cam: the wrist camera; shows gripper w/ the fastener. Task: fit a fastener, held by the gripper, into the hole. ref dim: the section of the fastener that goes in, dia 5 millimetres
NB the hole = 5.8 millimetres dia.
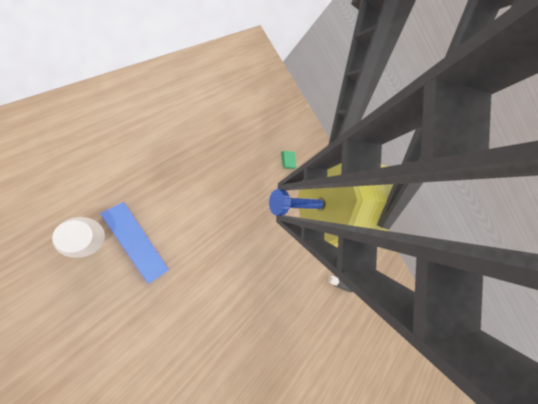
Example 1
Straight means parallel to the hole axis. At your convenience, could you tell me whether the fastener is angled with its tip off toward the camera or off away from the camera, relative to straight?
Away
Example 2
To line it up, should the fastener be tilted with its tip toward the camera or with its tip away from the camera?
Tilt it 8° with its tip toward the camera.
